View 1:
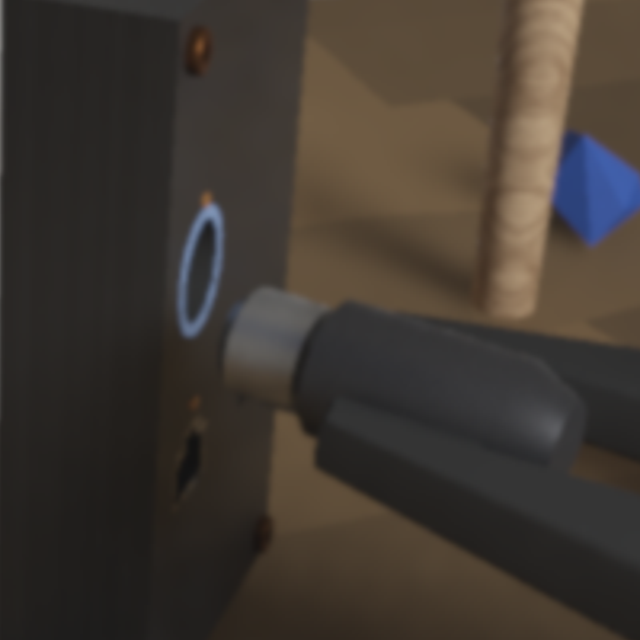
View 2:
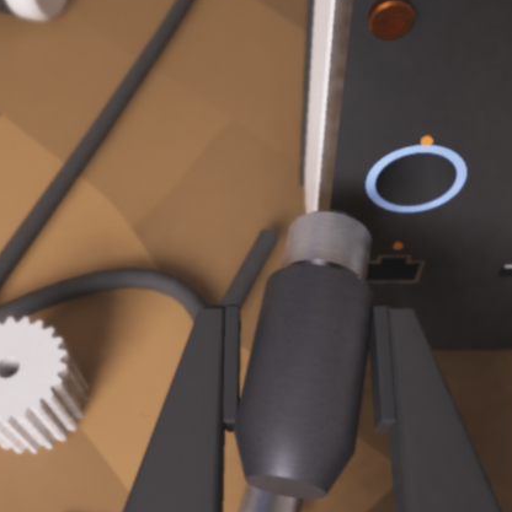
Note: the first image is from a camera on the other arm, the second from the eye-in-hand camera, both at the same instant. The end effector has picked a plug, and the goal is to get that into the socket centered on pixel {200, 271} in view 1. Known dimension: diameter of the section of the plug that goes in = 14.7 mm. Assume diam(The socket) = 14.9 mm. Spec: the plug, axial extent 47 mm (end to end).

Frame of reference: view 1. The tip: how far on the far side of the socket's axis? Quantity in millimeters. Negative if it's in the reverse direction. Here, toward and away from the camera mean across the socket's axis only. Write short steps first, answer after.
View 1: tip at x=236, y=336, socket at x=200, y=271
View 2: tip at x=331, y=227, socket at x=415, y=180
Let g be the gap along the axis, d the offset away from view 1's camera, and s the offset downward in view 1
s ≈ 7.6 mm
In view 1 it looks 6.1 mm out along the axis: 0.97 g + 0.26 d = 6.1
In view 2 it looks -15.5 mm across the axis (right is positive): 0.75 d - 0.67 s = -15.5
Solving: g = 10.0 mm, d = -13.9 mm
Answer: -13.9
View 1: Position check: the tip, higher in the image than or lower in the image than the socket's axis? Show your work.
Tip at x=236, y=336, socket at x=200, y=271
Gap along the axis ≈ 10.1 mm
Pushed straight in, it lands at x=162, y=321
Its miss has a component of 57.1 px toward the bottom of the picture
Scale that way ≈ 7.5 px/mm
Offset = 57.1 / 7.5 = 7.6 mm
Answer: Lower
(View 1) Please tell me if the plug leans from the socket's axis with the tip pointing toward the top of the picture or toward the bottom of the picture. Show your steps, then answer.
Tip at x=236, y=336
30 mm back along its center line: x=444, y=406
If it were straight, that would be at x=459, y=379
The difference has a component of 28.8 px toward the bottom of the picture
At about 7.9 px/mm, that's 28.8 / 7.9 = 3.6 mm
Its rear end leans asin(3.6 / 30) = 7° that way, so its tip points toward the top of the picture
Answer: Up
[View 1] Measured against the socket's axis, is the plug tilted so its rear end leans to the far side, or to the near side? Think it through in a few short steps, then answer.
If it were straight, the plug would be seen about 76° from end-on
It's seen about 67° from end-on
Its rear end leans 76 - 67 = 9° to the near side, so its tip points to the far side
Answer: Near side
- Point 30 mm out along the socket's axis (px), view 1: x=413, y=311
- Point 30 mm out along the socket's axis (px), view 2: x=436, y=321
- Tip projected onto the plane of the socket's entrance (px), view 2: x=328, y=184
